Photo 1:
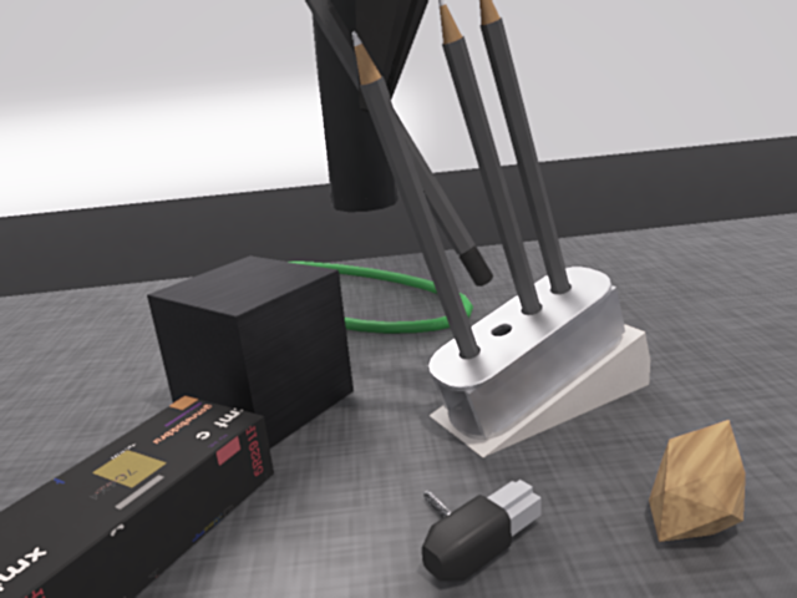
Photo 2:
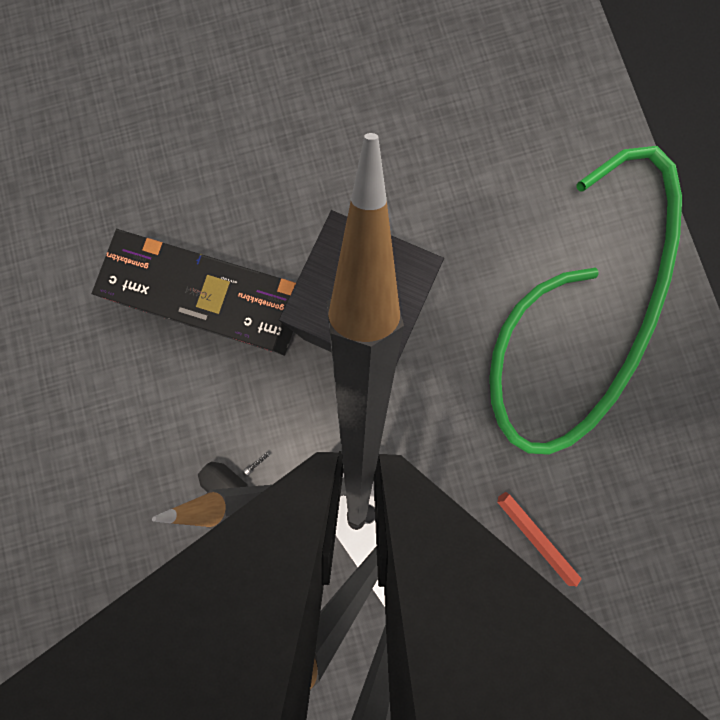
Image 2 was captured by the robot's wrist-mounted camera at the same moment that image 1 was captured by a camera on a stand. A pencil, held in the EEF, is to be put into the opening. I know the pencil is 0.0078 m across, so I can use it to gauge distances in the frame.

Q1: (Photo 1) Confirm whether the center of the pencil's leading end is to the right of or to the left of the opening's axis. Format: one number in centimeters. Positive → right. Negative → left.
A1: 0.0

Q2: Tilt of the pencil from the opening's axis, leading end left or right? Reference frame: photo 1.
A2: right

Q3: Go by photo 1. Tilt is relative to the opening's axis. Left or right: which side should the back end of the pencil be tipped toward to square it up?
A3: Right

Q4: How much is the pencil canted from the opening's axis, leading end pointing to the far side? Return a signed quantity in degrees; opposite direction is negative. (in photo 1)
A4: -16

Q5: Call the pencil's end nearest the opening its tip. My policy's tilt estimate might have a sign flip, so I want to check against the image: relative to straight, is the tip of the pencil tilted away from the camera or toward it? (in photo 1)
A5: The tip is tilted toward the camera.

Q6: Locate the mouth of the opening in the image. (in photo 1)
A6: (501, 329)

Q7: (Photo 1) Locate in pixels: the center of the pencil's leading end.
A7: (485, 282)

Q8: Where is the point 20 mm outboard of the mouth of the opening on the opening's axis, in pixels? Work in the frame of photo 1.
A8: (487, 288)

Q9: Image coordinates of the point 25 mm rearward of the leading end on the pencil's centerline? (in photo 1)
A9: (452, 226)

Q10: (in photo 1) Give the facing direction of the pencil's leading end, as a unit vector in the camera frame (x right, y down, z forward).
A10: [0.53, 0.83, 0.16]

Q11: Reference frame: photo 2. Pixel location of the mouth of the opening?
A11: (367, 513)

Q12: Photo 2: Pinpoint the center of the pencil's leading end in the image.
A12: (356, 520)

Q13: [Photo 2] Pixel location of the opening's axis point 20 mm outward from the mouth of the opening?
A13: (357, 519)

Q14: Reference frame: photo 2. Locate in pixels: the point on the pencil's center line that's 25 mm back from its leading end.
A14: (356, 510)

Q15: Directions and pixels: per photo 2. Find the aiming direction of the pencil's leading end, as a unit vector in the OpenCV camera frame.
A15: [-0.02, 0.54, 0.84]

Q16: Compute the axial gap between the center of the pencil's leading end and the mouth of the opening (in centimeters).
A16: 2.3

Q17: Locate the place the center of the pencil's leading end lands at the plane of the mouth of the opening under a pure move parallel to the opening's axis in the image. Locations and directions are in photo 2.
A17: (367, 513)

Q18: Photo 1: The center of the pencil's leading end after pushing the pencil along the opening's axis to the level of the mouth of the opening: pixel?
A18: (501, 329)

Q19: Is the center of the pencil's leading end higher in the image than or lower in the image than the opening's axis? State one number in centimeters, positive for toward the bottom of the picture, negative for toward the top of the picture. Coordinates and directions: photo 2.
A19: 0.0

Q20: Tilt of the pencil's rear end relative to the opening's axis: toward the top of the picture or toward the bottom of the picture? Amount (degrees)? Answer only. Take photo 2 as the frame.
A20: 15 degrees up

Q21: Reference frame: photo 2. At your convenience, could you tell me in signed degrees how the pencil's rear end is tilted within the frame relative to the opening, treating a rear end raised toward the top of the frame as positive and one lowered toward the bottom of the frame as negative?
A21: +15°
